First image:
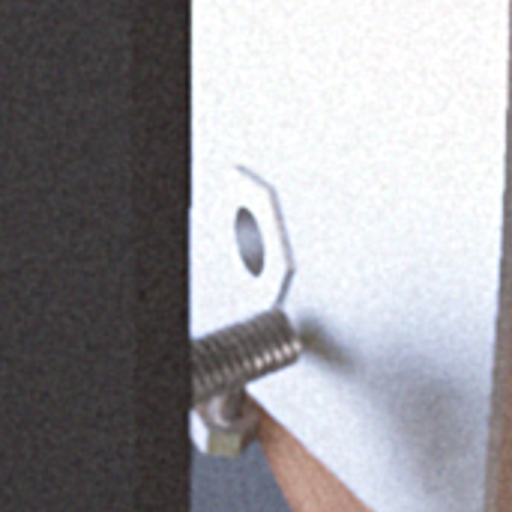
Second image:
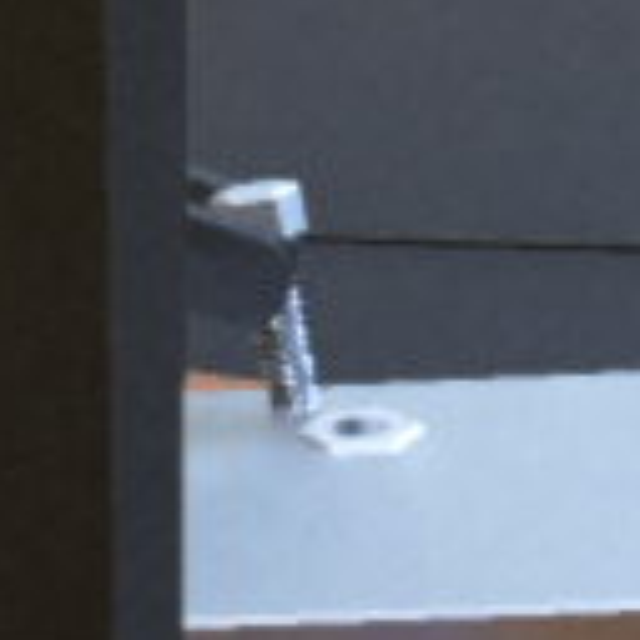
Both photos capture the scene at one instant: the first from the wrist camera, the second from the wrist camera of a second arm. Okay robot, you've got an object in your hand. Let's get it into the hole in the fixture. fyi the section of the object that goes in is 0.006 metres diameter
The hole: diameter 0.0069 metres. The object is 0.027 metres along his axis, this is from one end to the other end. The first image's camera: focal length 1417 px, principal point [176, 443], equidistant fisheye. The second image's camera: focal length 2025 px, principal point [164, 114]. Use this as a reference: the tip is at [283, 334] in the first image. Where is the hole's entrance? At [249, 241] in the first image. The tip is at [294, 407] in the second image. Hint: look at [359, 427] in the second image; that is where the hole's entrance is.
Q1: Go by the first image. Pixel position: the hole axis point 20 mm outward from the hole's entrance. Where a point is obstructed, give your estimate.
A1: [33, 289]
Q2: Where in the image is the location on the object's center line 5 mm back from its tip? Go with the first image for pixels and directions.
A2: [234, 353]
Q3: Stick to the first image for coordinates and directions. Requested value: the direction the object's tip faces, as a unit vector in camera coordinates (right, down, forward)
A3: [0.85, -0.36, 0.38]
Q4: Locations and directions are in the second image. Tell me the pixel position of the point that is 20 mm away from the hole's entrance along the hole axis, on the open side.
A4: [351, 260]
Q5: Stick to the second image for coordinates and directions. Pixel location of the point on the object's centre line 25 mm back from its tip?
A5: [254, 203]
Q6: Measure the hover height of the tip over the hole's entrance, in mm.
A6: 1 mm
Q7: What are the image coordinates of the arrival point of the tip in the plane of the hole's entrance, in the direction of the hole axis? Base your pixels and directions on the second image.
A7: [294, 412]
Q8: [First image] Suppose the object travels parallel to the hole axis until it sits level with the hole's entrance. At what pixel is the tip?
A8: [289, 332]
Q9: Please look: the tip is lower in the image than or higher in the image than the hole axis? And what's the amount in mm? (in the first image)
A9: Lower, 9 mm
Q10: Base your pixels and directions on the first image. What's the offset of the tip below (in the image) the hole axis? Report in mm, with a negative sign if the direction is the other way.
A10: 9
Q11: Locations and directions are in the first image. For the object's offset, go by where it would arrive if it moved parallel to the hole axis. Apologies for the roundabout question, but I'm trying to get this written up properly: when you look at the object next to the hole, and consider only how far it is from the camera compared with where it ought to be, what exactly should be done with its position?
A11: Move it farther from the camera
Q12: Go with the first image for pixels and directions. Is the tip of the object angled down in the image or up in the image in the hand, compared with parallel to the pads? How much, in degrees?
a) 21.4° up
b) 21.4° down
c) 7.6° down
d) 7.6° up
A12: d
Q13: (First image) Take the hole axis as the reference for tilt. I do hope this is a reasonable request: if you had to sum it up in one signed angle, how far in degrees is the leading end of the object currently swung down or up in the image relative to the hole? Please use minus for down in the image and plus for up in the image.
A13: +7.0°
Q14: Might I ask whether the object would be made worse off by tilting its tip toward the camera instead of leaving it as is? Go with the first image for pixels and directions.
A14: No
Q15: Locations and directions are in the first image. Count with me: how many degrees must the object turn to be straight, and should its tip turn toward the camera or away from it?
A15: 4.9 degrees, toward the camera.
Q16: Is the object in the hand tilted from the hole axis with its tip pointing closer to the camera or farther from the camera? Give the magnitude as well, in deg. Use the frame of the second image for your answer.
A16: Closer, 4.0°
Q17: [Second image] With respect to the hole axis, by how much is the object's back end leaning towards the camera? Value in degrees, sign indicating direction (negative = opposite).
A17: -4.0
